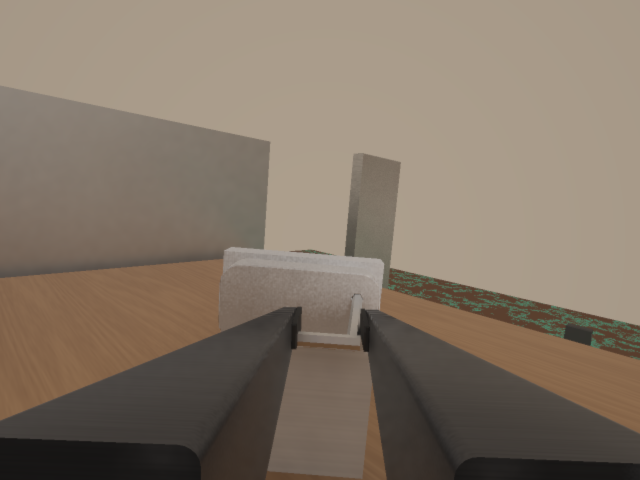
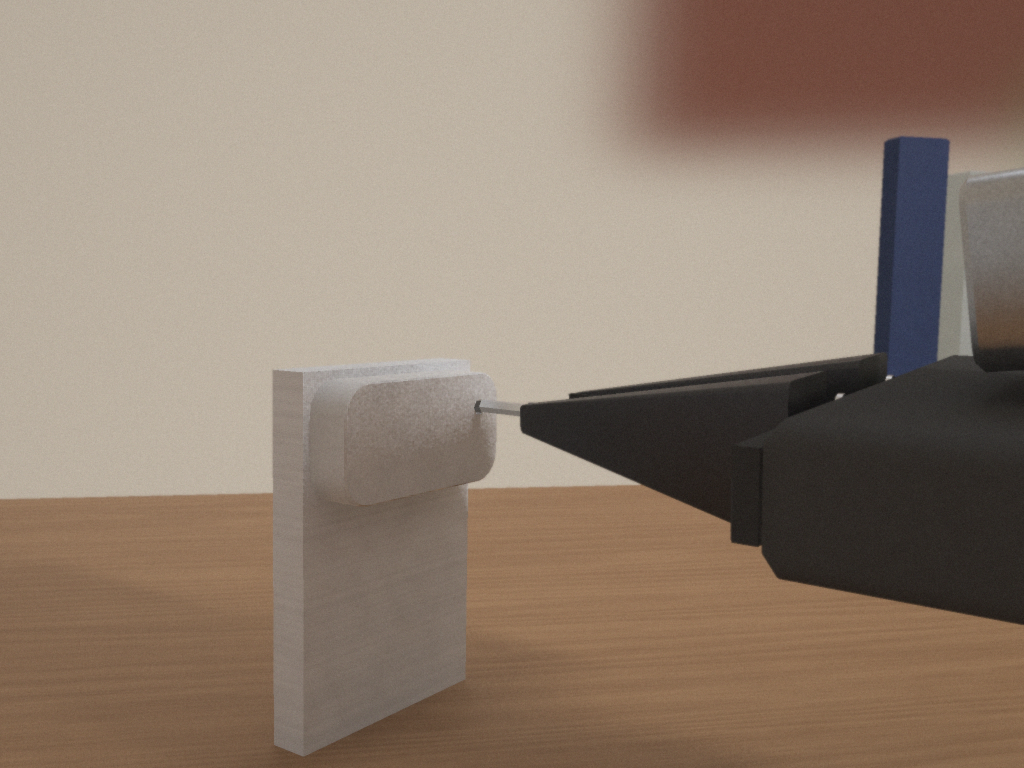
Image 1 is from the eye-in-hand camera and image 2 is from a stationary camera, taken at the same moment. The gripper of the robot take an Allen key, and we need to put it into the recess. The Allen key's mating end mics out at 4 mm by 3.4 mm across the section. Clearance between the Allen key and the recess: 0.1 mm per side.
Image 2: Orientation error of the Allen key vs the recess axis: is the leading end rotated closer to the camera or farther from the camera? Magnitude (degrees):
Farther, 6 deg

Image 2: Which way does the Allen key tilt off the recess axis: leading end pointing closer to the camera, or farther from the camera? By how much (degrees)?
Farther, 6 deg
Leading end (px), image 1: (357, 298)
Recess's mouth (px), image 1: (357, 298)
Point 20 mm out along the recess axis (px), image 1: (361, 315)
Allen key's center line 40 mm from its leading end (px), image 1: (353, 336)
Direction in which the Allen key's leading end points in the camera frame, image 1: [0.12, -0.11, 0.99]
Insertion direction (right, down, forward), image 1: [0.01, -0.12, 0.99]
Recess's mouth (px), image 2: (479, 407)
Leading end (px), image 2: (483, 405)
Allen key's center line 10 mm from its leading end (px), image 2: (508, 408)
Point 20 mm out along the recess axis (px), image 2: (534, 412)
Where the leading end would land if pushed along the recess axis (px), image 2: (479, 405)
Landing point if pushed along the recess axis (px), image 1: (357, 297)
